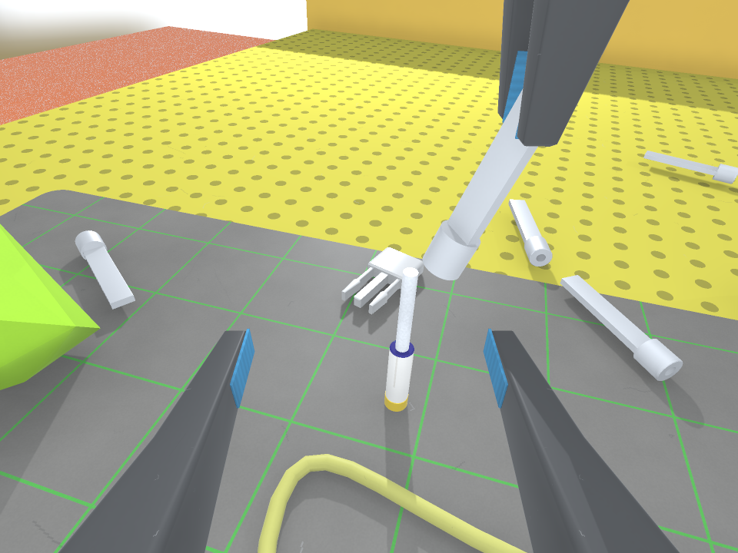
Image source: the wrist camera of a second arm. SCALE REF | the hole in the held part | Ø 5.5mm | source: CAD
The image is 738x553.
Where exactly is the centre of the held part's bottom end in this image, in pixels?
[440, 267]

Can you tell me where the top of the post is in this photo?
[410, 272]

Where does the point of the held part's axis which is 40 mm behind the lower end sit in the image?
[506, 157]

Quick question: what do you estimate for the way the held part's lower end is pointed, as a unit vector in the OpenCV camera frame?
[-0.35, 0.73, 0.59]

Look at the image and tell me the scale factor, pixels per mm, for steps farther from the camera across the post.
1.9

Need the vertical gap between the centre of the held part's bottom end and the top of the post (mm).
2 mm

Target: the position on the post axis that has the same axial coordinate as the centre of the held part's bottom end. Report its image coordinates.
[411, 266]

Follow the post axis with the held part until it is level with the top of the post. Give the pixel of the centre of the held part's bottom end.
[439, 272]

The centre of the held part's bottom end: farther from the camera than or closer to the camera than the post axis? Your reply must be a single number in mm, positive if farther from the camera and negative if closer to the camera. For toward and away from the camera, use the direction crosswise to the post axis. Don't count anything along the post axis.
+2

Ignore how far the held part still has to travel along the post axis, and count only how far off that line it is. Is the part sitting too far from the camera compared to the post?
Yes

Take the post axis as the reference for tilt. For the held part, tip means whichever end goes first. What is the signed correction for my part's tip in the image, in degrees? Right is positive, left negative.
18°

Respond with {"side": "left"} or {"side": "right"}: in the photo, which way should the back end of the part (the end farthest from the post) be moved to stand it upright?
{"side": "left"}
